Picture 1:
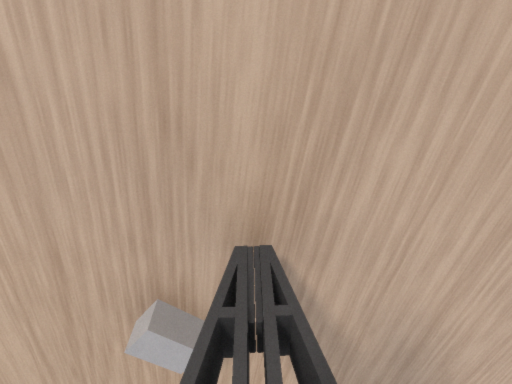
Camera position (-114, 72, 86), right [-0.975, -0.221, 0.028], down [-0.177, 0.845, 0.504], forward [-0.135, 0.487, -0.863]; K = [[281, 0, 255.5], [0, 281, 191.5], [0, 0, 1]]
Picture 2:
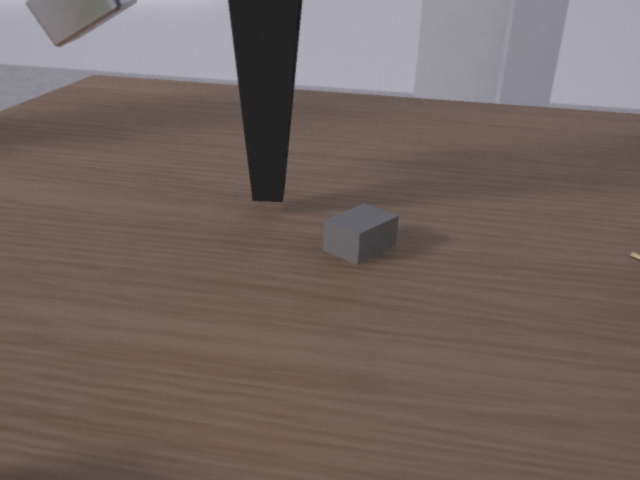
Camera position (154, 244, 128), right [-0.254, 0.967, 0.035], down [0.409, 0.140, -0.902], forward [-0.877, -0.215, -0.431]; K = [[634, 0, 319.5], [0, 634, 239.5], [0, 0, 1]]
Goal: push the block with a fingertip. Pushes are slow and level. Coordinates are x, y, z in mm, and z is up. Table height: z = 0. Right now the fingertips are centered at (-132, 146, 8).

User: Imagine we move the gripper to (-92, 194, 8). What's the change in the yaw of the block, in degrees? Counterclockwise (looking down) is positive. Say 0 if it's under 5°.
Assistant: 48

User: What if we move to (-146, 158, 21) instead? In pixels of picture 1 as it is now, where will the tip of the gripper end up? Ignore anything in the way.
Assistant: (283, 316)

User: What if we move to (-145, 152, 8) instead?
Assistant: (283, 276)
